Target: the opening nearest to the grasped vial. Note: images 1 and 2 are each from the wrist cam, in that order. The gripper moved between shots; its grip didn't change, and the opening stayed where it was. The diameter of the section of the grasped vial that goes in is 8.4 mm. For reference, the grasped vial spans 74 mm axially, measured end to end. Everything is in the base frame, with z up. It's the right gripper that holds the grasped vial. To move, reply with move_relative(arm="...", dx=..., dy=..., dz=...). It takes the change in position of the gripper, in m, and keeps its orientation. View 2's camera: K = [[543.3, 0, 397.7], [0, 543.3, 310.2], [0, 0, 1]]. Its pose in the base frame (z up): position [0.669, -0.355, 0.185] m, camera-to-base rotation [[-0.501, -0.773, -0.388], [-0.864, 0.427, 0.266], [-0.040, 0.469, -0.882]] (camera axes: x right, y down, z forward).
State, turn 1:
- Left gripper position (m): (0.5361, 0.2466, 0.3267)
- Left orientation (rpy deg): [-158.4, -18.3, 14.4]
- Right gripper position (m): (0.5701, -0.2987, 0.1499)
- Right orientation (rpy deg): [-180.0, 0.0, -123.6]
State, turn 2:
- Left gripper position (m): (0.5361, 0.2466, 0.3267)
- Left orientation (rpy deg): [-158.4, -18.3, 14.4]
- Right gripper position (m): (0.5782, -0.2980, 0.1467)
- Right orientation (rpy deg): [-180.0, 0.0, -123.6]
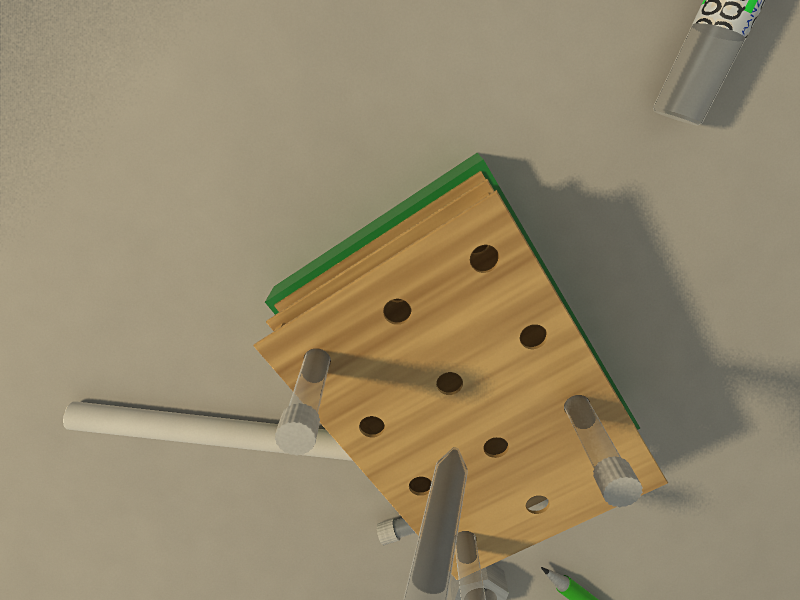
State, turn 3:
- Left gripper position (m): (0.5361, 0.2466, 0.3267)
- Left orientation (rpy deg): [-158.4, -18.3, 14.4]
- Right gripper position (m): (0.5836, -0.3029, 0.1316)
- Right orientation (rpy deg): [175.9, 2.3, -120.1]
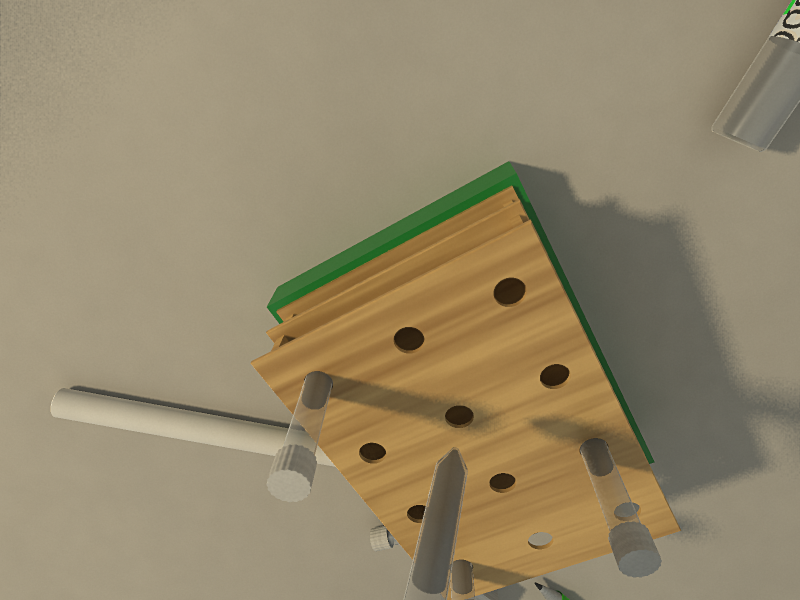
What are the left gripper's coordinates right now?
(0.5361, 0.2466, 0.3267)
